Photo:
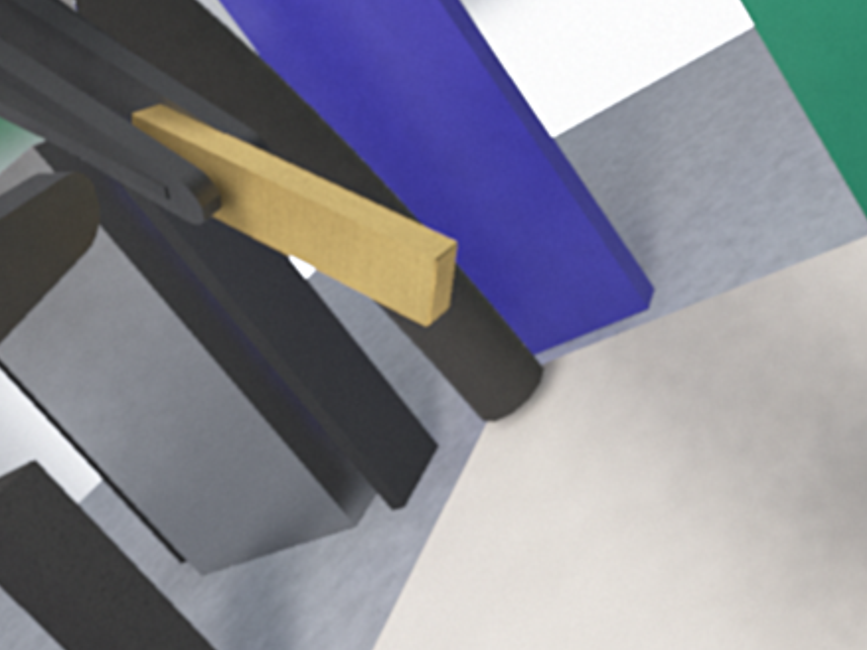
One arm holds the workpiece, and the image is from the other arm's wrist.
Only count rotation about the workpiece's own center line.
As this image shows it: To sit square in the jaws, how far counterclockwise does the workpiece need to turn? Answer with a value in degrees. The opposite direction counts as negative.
14
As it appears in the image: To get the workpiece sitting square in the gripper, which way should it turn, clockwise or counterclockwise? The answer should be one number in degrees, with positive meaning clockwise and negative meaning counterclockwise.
-14
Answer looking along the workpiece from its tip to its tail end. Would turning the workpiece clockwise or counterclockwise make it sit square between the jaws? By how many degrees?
Counterclockwise, 14 degrees
